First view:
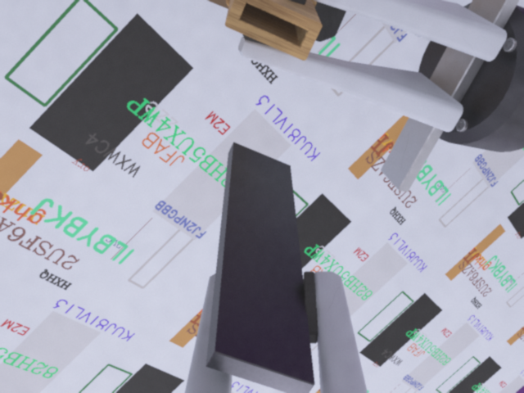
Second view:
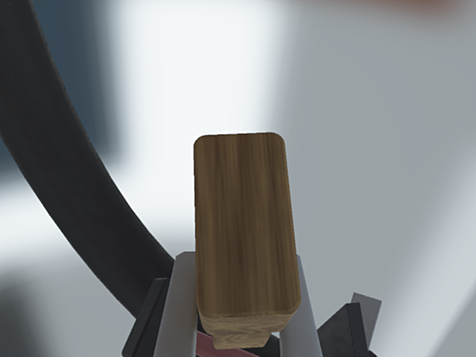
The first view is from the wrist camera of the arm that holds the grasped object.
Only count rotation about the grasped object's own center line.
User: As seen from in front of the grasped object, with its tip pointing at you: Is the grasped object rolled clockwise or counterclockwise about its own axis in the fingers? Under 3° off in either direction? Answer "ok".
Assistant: Counterclockwise
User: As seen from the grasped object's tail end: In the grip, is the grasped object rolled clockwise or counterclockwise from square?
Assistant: Clockwise
